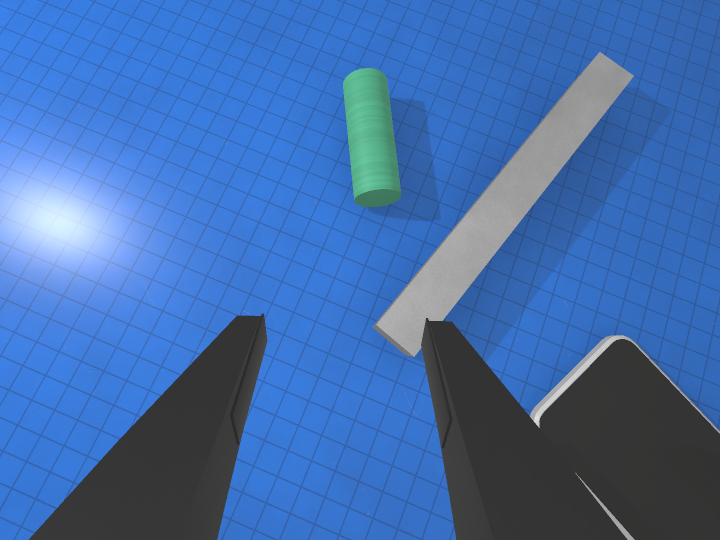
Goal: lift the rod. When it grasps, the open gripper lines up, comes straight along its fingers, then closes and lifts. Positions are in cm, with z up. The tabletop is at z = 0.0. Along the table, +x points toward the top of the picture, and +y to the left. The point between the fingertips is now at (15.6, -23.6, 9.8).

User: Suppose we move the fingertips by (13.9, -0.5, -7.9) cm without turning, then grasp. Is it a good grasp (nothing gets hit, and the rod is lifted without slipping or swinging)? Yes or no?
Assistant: Yes

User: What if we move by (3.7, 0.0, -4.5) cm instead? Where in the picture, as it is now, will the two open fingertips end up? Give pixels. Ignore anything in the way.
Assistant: (291, 244) and (399, 247)

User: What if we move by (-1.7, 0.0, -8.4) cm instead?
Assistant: (298, 368) and (390, 370)

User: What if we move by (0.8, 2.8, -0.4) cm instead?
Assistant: (177, 301) and (330, 306)

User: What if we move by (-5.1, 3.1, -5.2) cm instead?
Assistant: (207, 462) and (323, 464)
